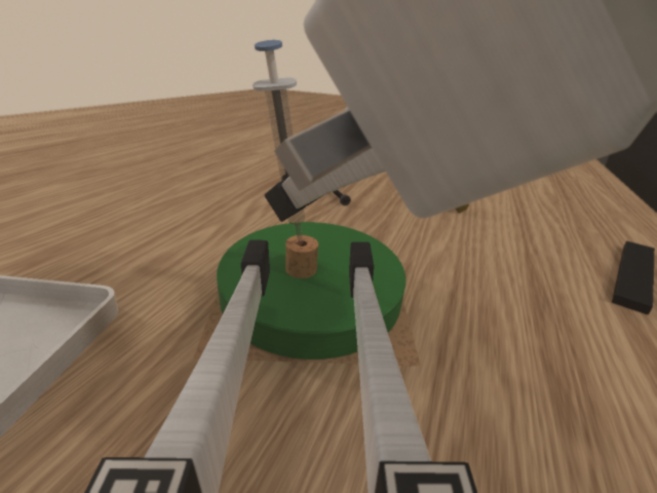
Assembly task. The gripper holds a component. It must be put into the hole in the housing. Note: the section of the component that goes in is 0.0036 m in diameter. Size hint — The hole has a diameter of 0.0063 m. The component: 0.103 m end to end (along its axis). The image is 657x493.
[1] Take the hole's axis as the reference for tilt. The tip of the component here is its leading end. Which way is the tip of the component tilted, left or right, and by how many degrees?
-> Right, 8 degrees
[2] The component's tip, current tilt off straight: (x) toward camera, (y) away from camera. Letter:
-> y
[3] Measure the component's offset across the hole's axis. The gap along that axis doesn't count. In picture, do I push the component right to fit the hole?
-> Yes
